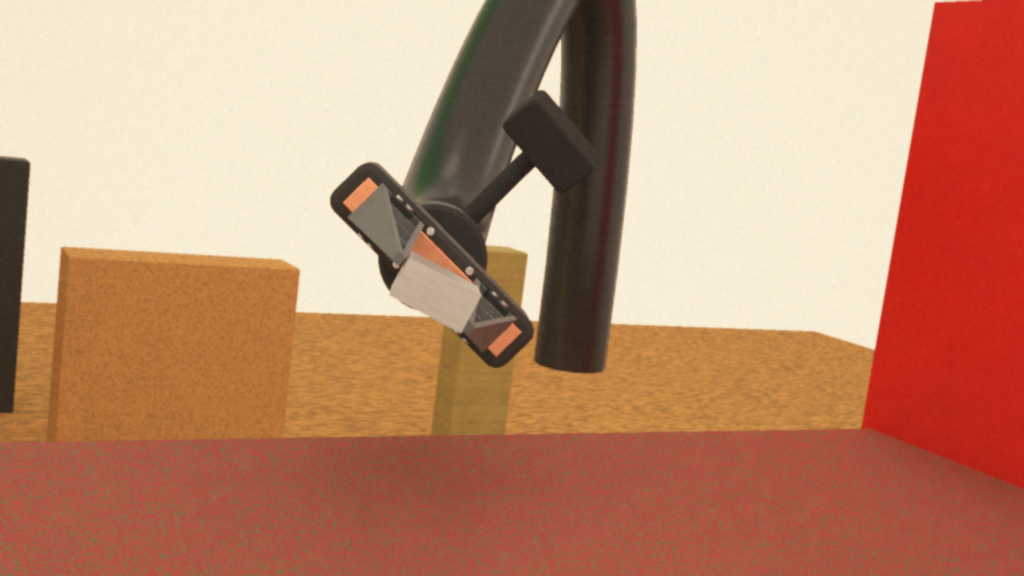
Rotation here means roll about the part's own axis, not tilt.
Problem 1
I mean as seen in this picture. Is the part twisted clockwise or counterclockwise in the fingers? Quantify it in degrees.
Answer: Counterclockwise, 17°
